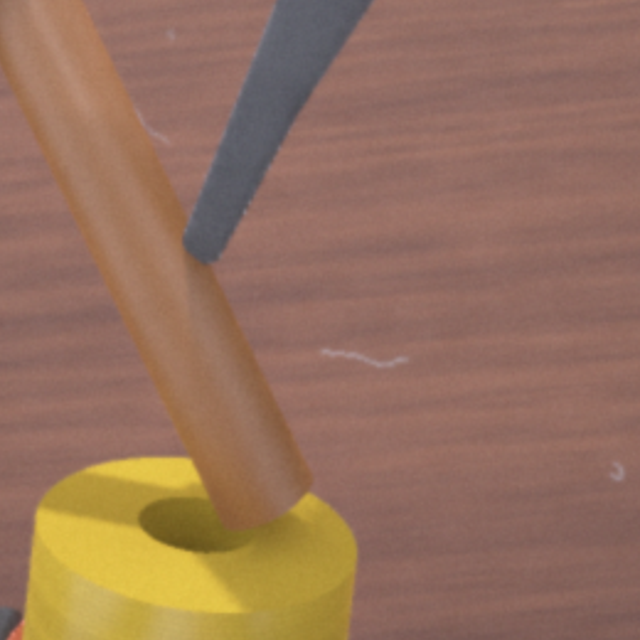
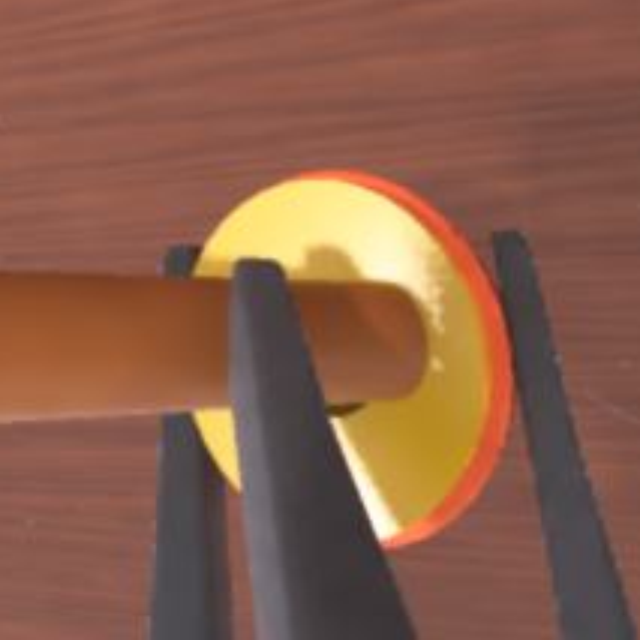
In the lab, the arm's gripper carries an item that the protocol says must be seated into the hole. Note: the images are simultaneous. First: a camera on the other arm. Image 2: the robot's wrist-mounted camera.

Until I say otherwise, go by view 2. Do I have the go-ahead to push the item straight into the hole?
Not yet. Tilt the item's rear end 32 deg right, pivoting on its tip. Move the item 5 mm left and 1 mm down in the image. Then guide it straight in.
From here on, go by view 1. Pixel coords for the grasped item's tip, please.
[267, 499]
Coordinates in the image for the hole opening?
[196, 523]
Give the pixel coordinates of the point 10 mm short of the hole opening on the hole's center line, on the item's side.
[212, 380]
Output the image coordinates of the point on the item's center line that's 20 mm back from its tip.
[142, 240]
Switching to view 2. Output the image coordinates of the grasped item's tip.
[387, 339]
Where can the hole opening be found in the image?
[327, 349]
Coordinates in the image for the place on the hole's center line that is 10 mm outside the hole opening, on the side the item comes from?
[304, 351]
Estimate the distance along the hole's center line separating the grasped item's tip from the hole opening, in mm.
2
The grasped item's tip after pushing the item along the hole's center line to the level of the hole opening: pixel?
[390, 339]
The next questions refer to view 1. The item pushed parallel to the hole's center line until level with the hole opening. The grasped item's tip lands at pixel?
[264, 528]
